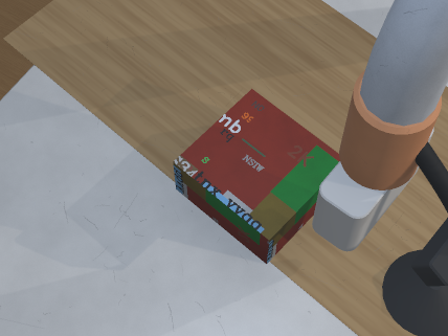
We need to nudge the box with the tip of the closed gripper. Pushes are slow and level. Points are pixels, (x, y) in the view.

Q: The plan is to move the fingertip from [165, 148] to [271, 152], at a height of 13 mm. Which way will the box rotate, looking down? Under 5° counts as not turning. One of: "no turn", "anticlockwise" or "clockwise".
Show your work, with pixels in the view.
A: In the view, it goes mostly right.
The center of mass is at [259, 174]. Projected to the push's height, it's at [258, 181].
The push's line passes above the center of mass.
Pushing right, above the center of mass, turns it clockwise.
Answer: clockwise
